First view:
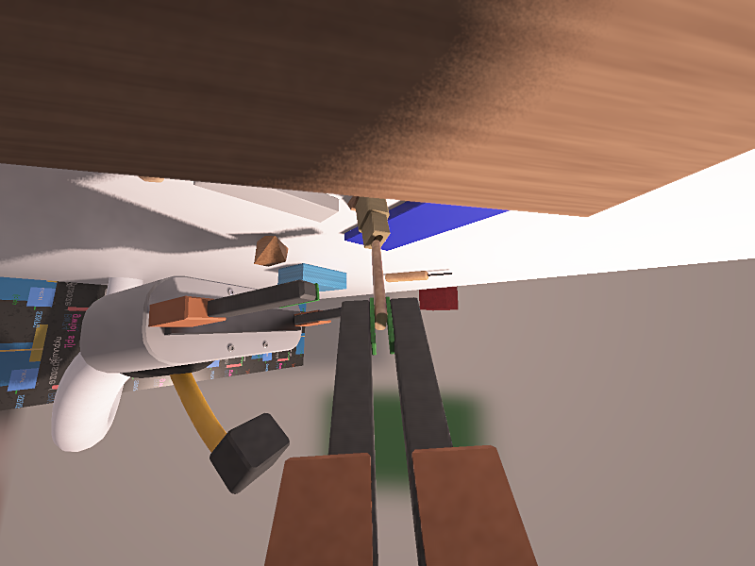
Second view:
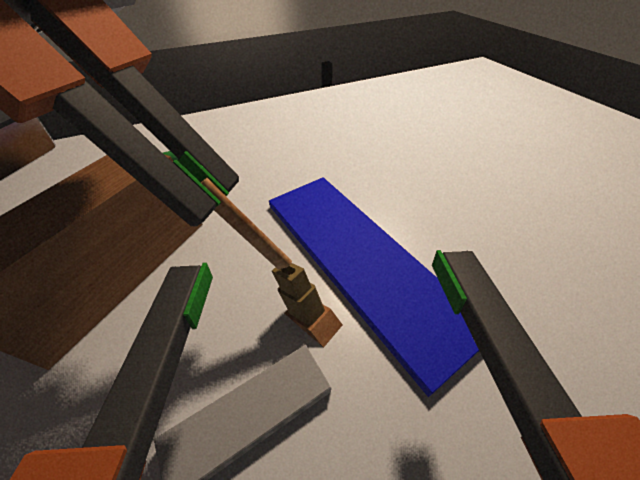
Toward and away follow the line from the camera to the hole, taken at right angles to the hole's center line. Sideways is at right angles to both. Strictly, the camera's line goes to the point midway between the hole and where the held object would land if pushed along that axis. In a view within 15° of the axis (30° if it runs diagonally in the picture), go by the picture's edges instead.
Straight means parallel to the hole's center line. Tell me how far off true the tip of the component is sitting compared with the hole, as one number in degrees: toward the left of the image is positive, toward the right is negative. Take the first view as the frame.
-3°

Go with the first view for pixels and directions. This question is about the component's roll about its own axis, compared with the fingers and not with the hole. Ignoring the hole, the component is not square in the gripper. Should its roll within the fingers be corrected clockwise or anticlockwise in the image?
Anticlockwise

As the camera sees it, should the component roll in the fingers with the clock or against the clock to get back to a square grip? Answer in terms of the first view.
against the clock

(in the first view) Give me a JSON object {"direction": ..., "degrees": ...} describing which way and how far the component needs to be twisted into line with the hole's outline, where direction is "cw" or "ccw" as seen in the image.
{"direction": "cw", "degrees": 17}

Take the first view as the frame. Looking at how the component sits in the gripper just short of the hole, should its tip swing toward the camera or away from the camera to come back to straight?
Its tip should swing 21° toward the camera.

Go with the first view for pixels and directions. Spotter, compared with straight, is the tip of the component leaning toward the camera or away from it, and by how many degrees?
Away from the camera, 21°

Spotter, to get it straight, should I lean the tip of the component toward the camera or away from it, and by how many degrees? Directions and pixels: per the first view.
Toward the camera, 21°

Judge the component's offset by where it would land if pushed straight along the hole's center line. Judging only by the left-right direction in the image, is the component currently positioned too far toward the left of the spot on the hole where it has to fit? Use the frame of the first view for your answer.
Yes

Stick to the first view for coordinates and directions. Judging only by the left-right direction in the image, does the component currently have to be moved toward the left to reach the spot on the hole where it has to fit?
No

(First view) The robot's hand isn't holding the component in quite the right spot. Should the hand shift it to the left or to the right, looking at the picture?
It should shift it to the right.
